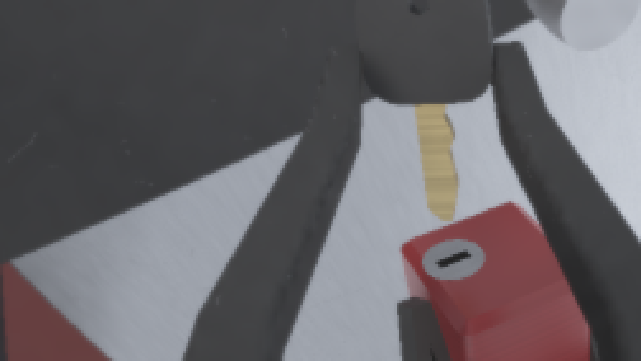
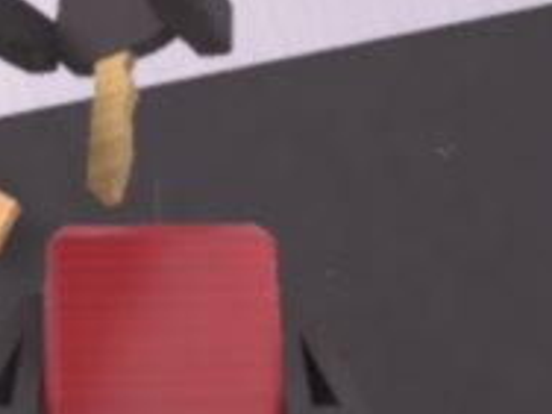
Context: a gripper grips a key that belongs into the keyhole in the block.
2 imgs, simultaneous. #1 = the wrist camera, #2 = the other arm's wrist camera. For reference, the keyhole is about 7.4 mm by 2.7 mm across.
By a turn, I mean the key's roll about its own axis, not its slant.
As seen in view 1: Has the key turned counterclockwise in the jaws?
No
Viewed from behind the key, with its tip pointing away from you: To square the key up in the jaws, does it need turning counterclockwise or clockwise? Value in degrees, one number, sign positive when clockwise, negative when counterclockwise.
-13
